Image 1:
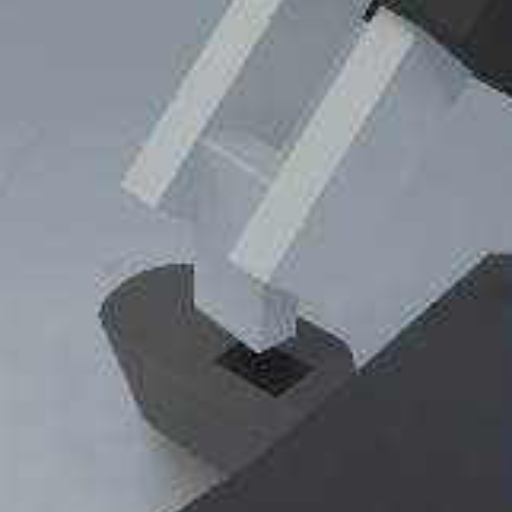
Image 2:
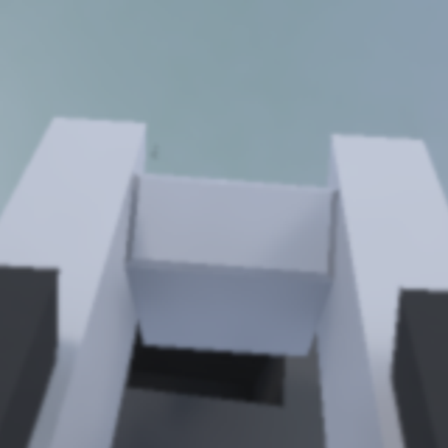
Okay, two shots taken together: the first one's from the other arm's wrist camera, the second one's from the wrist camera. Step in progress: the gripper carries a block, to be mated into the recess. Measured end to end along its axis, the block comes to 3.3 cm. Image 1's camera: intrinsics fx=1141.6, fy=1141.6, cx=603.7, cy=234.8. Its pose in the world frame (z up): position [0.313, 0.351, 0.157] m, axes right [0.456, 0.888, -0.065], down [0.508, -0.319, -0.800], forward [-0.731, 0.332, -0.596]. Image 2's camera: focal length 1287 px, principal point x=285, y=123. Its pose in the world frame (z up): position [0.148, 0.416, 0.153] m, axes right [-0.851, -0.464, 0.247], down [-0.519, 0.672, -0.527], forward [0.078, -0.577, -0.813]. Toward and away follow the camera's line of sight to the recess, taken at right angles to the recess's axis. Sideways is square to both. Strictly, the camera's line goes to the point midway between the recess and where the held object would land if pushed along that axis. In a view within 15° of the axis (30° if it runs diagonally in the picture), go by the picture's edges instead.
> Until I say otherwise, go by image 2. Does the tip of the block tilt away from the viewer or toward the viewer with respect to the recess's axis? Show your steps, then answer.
Tip at x=228, y=313
30 mm back along its center line: x=232, y=235
If it were straight, that would be at x=305, y=166
The difference has a component of 86.5 px toward the viewer
At about 10.42 px/mm, that's 86.5 / 10.42 = 8.3 mm
Its back end leans asin(8.3 / 30) = 16° that way, so its tip points away from the viewer
Final answer: away

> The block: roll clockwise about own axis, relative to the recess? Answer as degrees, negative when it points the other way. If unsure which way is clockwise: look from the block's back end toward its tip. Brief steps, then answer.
Across its tip, its midline runs from x=154, y=308 to x=302, y=319
Matched to the recess, that would run from x=154, y=308 to x=302, y=319
So it's rolled about 0°
Final answer: 0

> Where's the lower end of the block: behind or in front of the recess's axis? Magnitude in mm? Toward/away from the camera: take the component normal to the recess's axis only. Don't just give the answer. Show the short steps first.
Image 2: tip at x=228, y=313, recess at x=208, y=360
Image 1: tip at x=243, y=322, recess at x=262, y=364
Let g be the gap along the axis, d the offset away from image 2's camera, and s the offset to the right in image 2
s ≈ -0.3 mm
In image 2 it looks 5.1 mm out along the axis: 0.42 g + 0.91 d = 5.1
In image 1 it looks 7.7 mm out along the axis: 0.77 g - 0.08 d + 0.63 s = 7.7
Solving: g = 10.3 mm, d = 0.8 mm
Final answer: behind, 0.8 mm

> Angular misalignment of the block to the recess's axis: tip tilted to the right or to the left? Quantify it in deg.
right, 5°

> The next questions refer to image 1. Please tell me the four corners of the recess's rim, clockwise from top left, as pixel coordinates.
x=211, y=360, x=249, y=333, x=314, y=368, x=276, y=398

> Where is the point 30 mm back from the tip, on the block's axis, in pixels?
x=254, y=169

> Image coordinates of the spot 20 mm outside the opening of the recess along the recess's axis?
x=232, y=274

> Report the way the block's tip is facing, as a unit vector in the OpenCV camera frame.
[-0.22, 0.82, 0.52]

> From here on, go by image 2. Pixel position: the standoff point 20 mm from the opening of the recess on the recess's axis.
x=250, y=280

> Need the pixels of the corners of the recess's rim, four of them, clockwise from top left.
x=133, y=313, x=286, y=333, x=283, y=407, x=125, y=387

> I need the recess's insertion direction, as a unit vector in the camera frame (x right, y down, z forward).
[-0.25, 0.53, 0.81]

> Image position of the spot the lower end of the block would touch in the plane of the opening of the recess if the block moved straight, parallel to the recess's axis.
x=208, y=352

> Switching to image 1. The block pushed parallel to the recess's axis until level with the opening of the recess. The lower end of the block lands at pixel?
x=258, y=367

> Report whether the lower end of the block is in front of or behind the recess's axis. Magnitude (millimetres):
in front, 0.4 mm
